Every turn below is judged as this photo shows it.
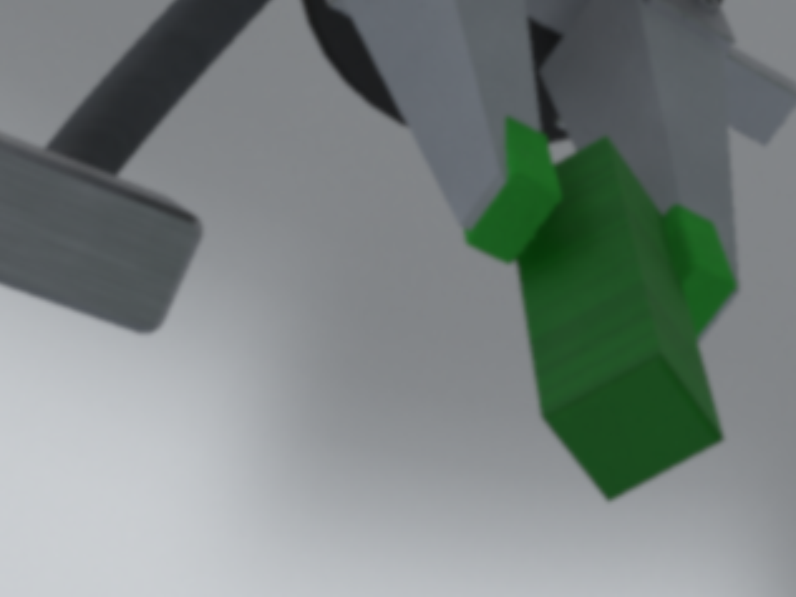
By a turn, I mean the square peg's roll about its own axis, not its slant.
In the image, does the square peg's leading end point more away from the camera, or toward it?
toward

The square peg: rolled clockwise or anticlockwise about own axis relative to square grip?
clockwise
